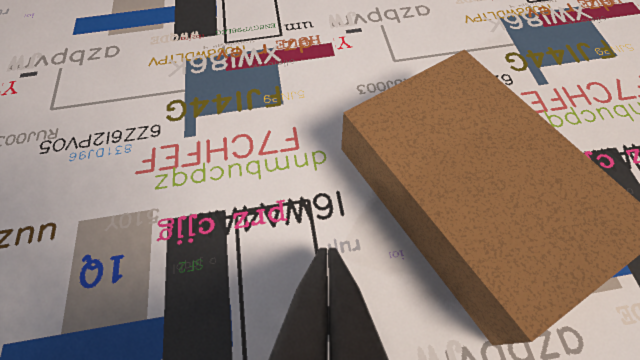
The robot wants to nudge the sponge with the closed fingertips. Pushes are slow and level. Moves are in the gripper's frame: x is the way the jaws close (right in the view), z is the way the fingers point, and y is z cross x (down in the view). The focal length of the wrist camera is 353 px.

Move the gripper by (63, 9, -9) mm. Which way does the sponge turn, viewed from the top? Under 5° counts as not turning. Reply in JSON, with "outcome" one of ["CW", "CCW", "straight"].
{"outcome": "CCW"}

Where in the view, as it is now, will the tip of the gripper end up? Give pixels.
(510, 294)

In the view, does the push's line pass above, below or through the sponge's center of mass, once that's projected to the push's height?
Below it

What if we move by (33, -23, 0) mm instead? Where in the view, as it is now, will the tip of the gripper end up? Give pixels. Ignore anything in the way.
(423, 198)
